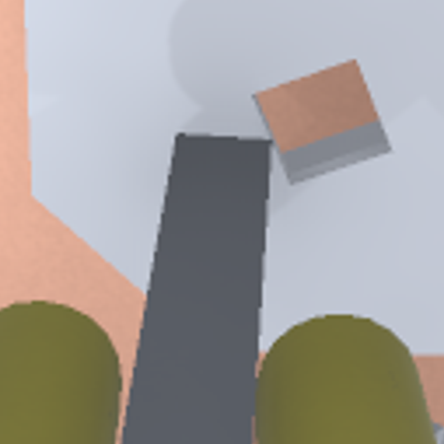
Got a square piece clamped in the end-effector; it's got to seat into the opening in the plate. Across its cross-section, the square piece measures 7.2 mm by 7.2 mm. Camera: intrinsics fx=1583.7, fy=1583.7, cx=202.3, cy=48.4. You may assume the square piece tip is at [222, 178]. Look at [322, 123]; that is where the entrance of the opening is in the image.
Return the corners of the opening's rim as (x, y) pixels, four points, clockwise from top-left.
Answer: [251, 94], [355, 58], [392, 151], [290, 185]
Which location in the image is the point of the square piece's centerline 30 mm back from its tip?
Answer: [191, 432]
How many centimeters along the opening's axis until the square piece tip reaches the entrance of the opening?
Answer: 0.04 cm
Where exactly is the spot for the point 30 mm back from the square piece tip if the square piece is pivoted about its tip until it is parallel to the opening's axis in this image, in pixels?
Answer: [210, 425]
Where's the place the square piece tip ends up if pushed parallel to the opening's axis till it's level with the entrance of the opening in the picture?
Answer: [222, 175]
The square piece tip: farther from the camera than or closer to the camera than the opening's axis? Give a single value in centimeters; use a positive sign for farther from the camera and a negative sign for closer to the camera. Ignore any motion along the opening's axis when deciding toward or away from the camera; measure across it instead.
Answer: 0.43
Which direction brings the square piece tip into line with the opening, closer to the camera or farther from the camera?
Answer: closer
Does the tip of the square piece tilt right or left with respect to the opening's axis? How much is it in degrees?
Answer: right, 2°
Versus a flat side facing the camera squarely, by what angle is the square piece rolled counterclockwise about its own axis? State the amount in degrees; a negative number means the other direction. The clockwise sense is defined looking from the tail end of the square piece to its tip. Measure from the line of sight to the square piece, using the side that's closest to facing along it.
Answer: 3
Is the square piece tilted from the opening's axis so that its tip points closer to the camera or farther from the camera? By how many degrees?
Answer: closer, 1°
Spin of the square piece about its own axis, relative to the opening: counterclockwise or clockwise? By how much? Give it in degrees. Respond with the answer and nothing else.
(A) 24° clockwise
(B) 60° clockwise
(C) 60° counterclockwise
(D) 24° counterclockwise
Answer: A
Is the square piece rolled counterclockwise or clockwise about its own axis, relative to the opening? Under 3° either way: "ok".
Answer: clockwise
